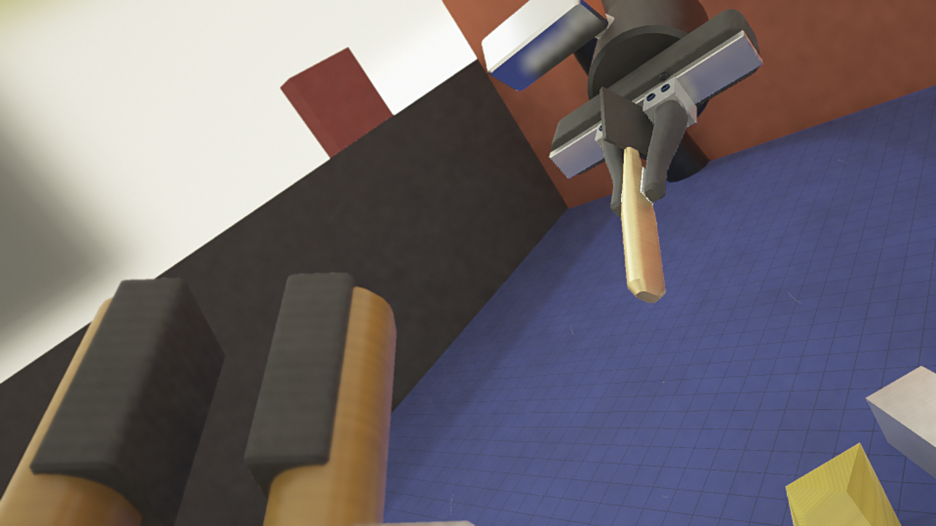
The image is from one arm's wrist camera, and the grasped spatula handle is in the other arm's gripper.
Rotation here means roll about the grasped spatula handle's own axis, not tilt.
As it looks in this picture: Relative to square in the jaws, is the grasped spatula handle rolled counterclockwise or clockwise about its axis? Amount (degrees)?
19° counterclockwise
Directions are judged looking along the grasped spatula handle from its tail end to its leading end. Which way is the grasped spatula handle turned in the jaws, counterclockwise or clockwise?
Clockwise
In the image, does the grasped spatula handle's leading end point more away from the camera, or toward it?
Toward
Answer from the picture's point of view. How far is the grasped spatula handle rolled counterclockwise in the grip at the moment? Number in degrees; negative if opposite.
19
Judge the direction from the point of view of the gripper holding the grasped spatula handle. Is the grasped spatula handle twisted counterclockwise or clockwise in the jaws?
Clockwise
